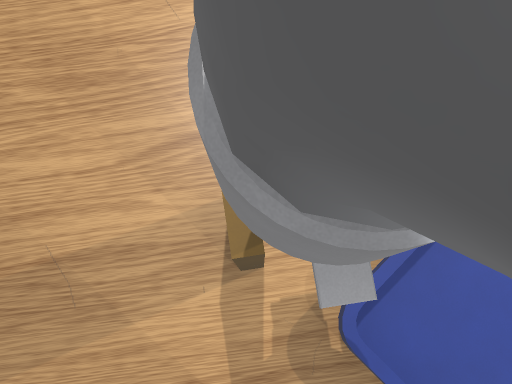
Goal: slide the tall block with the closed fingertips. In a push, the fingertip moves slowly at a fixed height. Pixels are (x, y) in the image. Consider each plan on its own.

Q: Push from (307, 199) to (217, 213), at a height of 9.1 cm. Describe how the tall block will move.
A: It starts to tip over.

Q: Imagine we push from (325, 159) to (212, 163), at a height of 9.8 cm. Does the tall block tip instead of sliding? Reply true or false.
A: true
